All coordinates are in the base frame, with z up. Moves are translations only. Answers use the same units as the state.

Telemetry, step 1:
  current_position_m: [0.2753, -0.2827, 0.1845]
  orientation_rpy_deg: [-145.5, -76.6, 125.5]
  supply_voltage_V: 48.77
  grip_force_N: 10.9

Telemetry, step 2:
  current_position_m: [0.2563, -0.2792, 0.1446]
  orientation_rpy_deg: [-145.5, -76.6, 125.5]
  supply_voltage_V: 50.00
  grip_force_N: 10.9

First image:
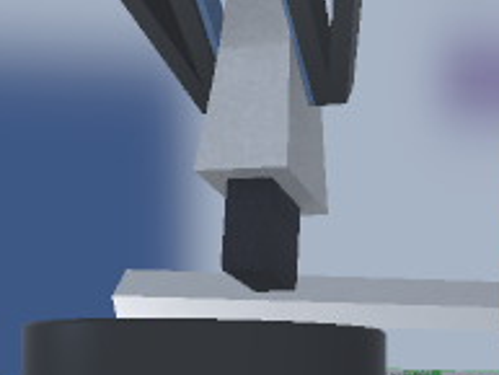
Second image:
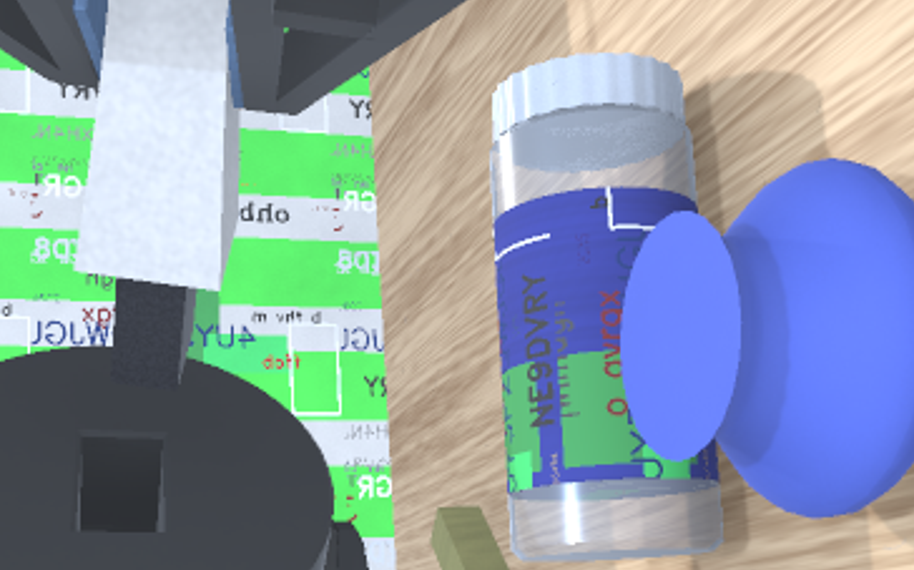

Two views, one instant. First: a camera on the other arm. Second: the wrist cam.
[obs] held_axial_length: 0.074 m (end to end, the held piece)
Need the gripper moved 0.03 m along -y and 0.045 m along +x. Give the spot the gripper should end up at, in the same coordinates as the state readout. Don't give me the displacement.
[0.3013, -0.3092, 0.1446]
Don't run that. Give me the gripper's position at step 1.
[0.2753, -0.2827, 0.1845]
